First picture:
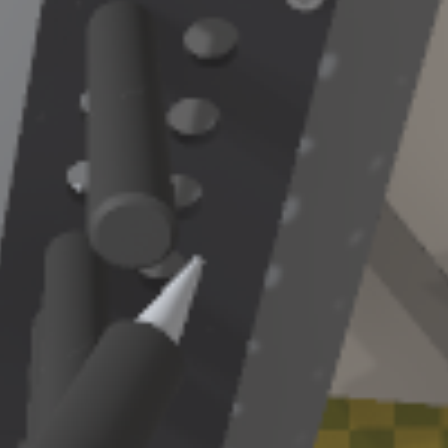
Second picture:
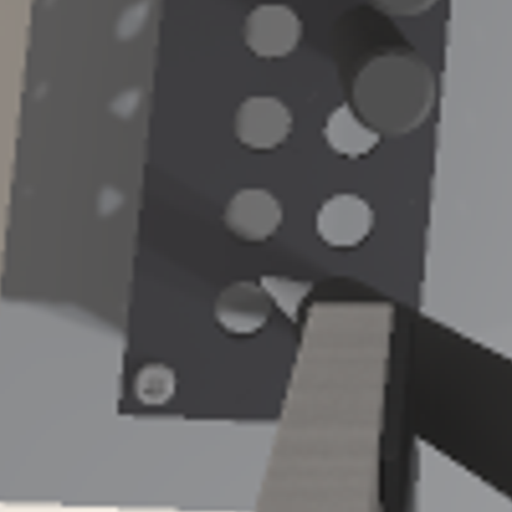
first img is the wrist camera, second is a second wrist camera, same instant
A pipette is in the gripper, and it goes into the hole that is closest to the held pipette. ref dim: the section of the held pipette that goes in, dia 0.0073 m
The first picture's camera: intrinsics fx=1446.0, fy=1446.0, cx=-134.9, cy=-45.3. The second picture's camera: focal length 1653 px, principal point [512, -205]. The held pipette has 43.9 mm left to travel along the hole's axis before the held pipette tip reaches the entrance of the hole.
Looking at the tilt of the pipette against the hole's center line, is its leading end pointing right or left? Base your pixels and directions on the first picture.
right
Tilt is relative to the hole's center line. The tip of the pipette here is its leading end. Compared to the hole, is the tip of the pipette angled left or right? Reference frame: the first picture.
Right.
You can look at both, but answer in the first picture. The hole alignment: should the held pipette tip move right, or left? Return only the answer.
right
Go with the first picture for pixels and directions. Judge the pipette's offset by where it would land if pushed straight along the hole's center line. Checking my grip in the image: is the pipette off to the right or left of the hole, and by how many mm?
Left, 2.3 mm
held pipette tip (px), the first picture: [198, 261]
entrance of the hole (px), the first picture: [194, 122]
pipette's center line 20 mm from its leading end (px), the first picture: [155, 335]
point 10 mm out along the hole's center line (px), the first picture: [198, 149]
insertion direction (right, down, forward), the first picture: [0.14, -0.35, 0.92]
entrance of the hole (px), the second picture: [252, 217]
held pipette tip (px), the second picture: [265, 281]
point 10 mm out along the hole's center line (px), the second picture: [251, 230]
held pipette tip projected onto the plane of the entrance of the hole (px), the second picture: [267, 215]
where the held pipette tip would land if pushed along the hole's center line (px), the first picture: [180, 122]
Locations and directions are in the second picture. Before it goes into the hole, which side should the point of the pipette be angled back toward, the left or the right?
It should be angled back toward the right.
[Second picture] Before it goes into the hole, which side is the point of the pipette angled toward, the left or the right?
It's angled toward the left.
